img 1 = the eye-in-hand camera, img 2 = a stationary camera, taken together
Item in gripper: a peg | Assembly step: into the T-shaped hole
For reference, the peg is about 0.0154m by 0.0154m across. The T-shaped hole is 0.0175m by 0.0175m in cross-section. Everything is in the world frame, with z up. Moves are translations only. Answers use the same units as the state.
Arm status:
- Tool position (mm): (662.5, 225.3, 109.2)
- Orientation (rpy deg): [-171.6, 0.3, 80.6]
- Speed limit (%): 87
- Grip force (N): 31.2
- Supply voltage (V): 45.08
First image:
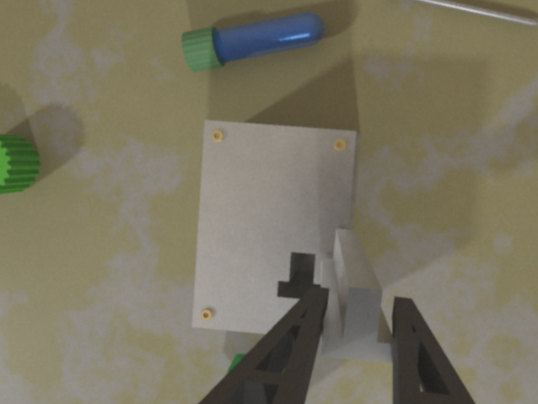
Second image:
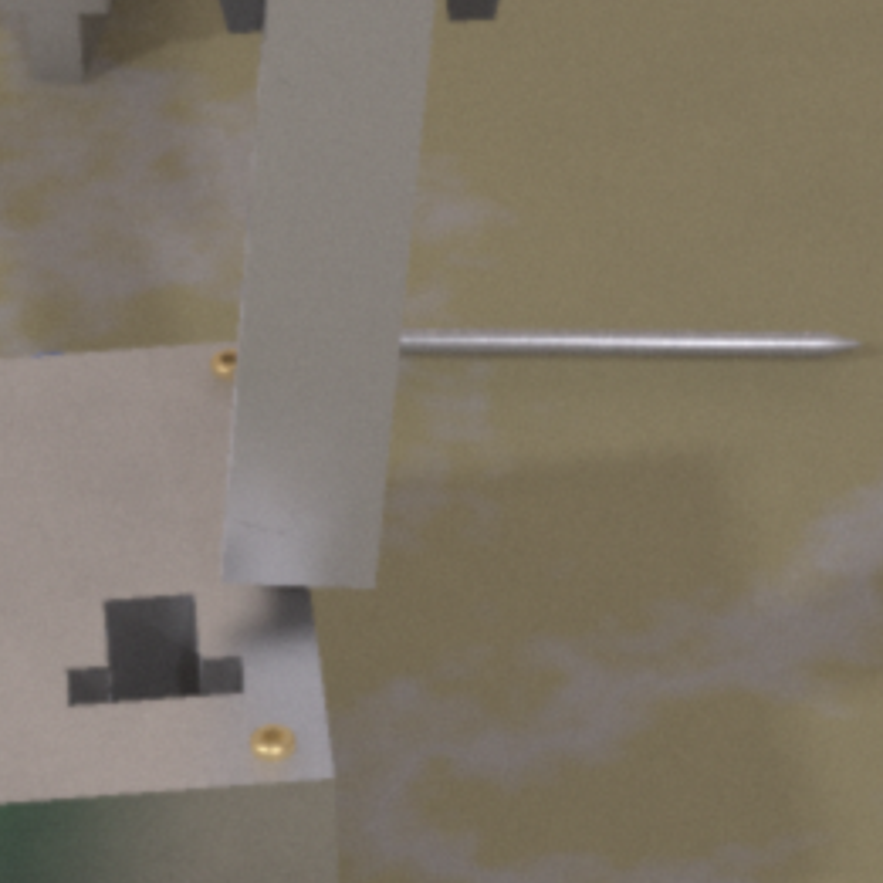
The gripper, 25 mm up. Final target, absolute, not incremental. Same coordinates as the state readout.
(662.5, 225.3, 134.2)
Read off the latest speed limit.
87%
